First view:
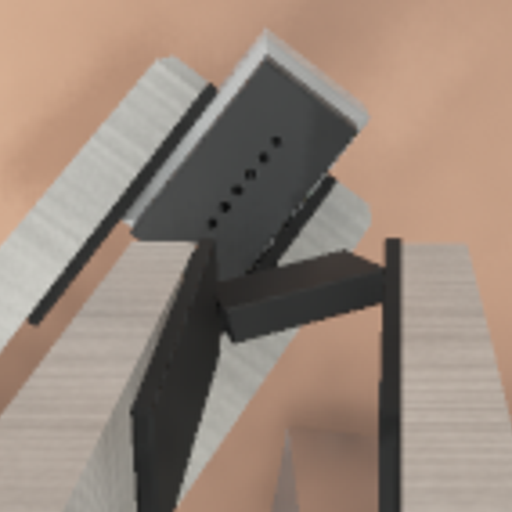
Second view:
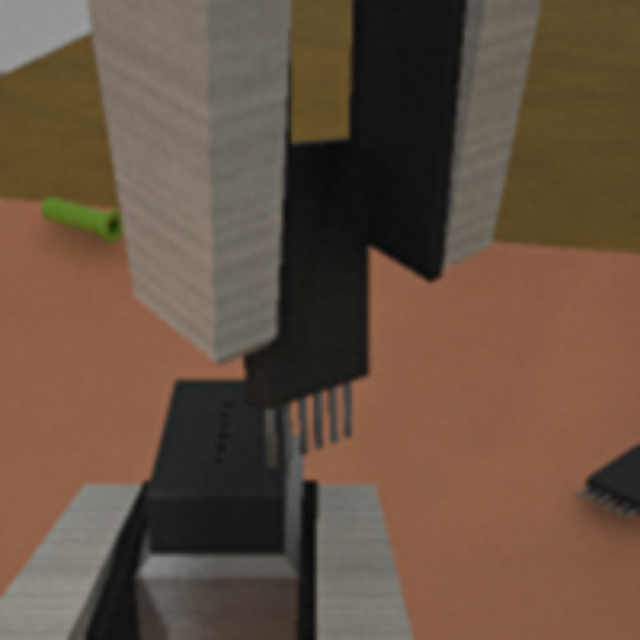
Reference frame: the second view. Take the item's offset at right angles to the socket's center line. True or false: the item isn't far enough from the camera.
True
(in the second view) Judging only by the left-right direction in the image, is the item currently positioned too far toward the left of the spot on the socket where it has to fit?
No
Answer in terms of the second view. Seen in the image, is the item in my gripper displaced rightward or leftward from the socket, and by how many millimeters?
Rightward, 9.5 mm
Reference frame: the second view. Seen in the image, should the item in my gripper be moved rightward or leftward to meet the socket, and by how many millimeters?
Leftward, 9.5 mm
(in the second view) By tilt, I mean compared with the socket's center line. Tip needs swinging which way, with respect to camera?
Away from the camera.
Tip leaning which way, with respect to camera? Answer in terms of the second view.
Toward the camera.
